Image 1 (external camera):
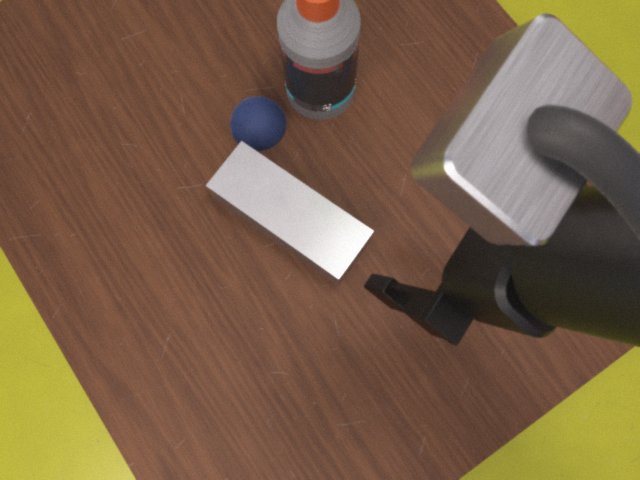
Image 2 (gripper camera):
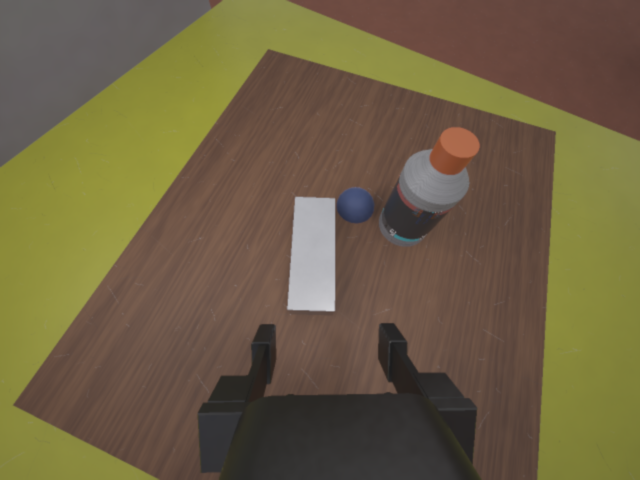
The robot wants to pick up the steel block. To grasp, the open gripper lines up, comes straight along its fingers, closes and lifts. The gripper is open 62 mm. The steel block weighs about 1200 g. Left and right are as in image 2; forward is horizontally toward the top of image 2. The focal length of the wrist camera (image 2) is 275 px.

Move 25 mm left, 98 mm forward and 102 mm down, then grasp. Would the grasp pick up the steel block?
No

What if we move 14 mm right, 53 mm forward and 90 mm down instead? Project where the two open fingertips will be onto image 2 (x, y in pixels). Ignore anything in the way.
[304, 289] and [367, 288]

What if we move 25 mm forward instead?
[278, 300] and [374, 299]

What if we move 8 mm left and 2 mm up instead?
[262, 342] and [365, 341]

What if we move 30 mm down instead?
[281, 344] and [368, 343]
